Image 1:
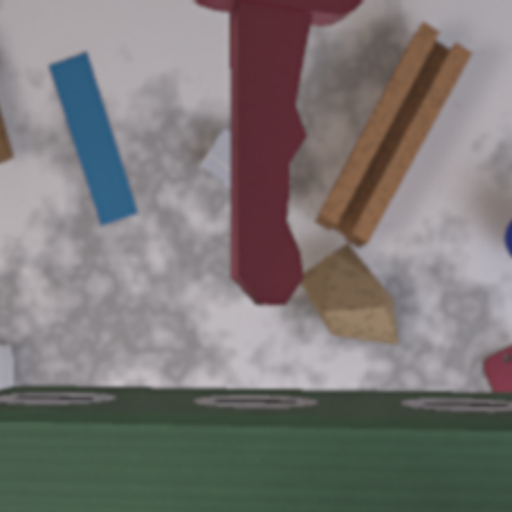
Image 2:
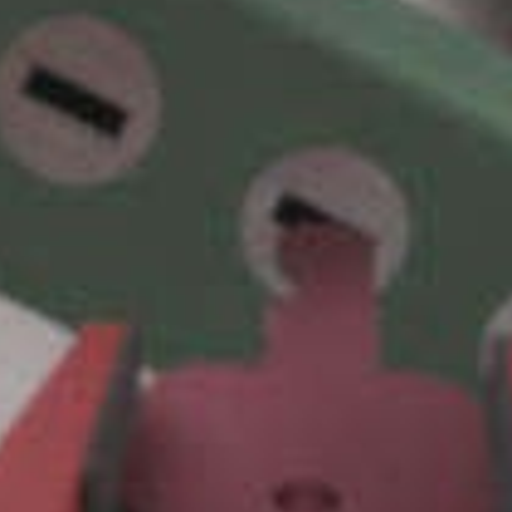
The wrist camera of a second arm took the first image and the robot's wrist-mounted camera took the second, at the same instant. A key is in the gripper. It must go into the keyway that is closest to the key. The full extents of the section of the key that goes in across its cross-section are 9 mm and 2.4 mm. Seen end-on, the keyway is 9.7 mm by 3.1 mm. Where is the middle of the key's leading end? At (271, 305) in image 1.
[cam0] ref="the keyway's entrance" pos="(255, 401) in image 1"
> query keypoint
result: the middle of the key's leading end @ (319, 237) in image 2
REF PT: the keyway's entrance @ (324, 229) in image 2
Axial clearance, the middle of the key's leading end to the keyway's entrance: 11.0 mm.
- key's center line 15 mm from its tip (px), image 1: (272, 161)
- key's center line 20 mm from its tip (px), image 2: (314, 336)
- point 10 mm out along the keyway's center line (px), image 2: (322, 267)
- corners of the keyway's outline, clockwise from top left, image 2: (284, 190), (380, 239), (363, 268), (268, 219)
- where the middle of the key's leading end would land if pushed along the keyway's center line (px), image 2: (321, 197)
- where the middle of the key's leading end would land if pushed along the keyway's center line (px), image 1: (268, 403)

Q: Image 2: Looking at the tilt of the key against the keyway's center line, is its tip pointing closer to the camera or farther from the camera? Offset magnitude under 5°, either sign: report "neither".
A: neither

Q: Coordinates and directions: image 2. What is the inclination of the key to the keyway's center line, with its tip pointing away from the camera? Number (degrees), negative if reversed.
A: -2

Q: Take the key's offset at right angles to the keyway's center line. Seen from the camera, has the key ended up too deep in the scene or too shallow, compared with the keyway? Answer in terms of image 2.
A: Too shallow

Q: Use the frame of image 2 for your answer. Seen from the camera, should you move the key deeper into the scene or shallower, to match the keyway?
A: Deeper

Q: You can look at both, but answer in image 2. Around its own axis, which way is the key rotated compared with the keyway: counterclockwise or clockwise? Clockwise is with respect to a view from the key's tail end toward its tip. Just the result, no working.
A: counterclockwise

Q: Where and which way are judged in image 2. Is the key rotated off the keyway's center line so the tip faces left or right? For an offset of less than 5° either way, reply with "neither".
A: neither

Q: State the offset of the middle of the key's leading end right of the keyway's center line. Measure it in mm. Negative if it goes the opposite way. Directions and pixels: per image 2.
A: -0.4
